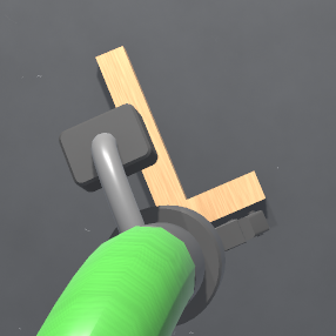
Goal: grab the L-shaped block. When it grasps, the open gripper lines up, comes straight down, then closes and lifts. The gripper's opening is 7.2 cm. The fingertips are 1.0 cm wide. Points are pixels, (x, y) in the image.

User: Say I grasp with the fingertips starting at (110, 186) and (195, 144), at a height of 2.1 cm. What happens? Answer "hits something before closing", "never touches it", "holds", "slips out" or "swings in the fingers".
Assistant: never touches it
